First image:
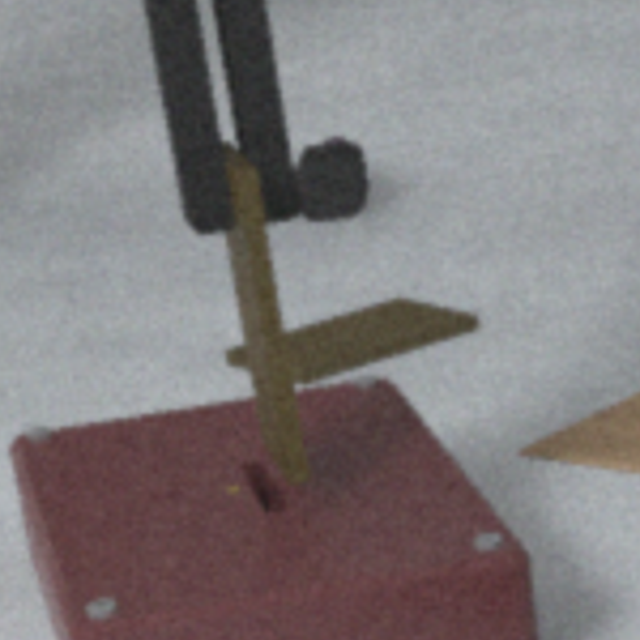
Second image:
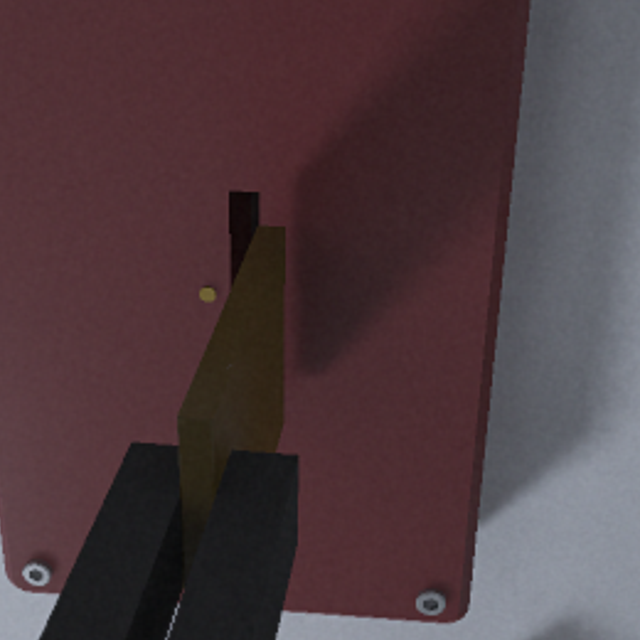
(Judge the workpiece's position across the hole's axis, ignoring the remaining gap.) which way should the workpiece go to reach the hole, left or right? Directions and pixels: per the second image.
left
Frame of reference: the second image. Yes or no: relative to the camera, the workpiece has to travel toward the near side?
Yes
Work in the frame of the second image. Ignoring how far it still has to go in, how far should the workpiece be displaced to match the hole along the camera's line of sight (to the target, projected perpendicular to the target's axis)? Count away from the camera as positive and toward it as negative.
-1.2 mm
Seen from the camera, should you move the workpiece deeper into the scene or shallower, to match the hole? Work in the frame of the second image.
Shallower
